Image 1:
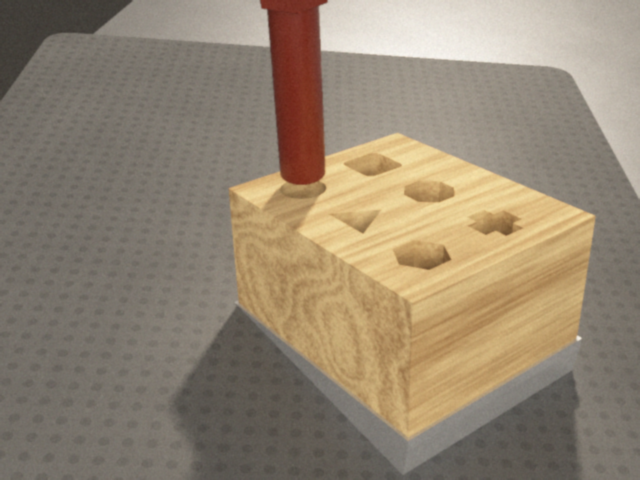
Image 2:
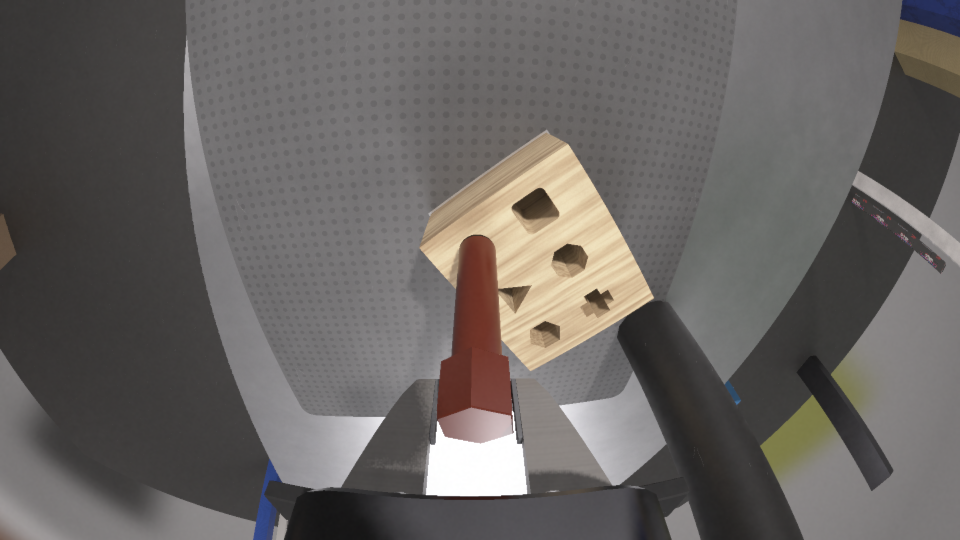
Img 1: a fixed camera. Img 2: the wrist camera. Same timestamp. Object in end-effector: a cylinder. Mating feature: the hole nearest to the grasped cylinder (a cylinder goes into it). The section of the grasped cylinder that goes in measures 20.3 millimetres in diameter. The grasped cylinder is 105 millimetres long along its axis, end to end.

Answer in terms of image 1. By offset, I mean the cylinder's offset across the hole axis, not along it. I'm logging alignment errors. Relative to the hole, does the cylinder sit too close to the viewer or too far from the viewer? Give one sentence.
It sits too far from the viewer.
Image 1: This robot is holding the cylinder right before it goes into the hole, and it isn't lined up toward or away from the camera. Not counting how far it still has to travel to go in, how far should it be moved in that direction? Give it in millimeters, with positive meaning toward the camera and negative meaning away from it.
+3.0 mm
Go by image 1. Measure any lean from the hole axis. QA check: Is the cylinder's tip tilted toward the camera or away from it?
The tip is tilted 10° away from the camera.
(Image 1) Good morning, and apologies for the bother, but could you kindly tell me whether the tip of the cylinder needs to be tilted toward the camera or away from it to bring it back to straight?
Toward
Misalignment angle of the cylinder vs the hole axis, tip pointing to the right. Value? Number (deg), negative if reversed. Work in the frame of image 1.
1
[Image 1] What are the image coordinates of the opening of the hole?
(303, 188)
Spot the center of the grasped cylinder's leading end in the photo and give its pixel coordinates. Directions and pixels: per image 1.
(302, 171)
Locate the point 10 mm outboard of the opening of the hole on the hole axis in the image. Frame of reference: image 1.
(302, 167)
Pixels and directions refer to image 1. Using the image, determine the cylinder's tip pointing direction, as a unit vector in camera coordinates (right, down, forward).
[0.04, 0.77, 0.63]
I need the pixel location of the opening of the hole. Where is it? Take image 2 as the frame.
(477, 251)
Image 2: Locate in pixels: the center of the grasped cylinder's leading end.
(477, 251)
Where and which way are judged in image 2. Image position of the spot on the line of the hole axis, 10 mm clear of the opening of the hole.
(477, 258)
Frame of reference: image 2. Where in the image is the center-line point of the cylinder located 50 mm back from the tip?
(477, 315)
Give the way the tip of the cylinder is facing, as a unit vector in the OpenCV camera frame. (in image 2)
[0.00, -0.61, 0.79]
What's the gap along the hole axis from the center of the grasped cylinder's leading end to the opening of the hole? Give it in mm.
6.7 mm
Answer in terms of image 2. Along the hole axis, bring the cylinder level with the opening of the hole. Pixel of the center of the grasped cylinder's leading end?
(477, 246)
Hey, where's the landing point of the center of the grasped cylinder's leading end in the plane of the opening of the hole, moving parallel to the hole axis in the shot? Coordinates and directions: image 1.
(303, 185)
